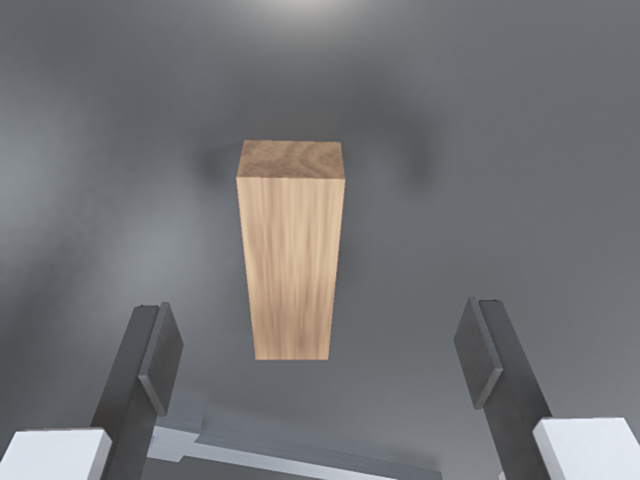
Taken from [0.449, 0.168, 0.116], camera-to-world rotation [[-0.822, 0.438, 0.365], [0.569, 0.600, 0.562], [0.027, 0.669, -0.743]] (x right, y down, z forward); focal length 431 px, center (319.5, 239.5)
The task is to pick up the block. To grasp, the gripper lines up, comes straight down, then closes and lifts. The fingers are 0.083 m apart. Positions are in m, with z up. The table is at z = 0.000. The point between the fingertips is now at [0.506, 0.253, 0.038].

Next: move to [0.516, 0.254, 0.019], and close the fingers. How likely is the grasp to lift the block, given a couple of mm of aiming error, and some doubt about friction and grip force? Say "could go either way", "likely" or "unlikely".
could go either way

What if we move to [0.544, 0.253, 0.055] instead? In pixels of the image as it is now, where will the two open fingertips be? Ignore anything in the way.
[73, 416] and [353, 410]
